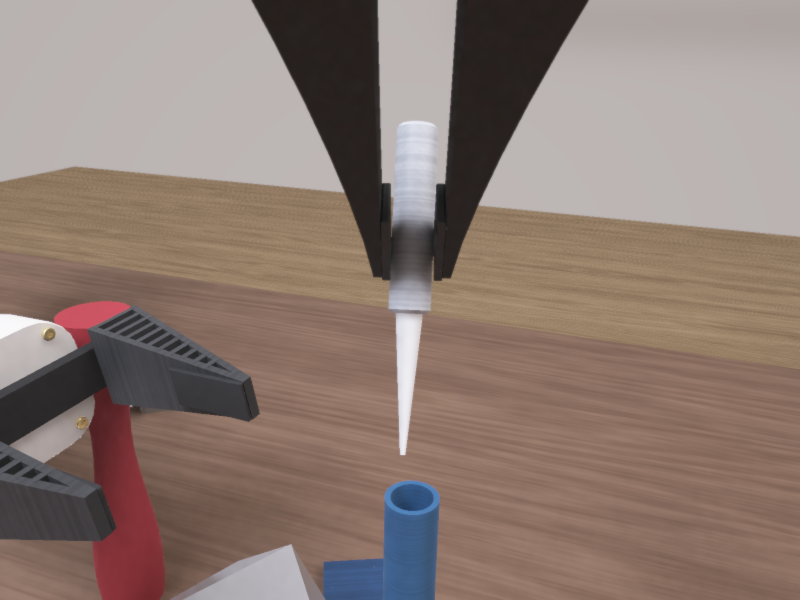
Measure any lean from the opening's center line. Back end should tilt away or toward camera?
toward

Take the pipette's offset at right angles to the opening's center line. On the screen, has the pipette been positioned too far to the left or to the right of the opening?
It has been positioned too far to the left.

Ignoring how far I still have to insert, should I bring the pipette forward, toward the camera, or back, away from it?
I should bring it forward.

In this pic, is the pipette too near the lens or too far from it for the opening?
Too far

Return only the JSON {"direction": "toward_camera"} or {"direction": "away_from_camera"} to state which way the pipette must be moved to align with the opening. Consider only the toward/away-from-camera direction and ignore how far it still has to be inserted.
{"direction": "toward_camera"}
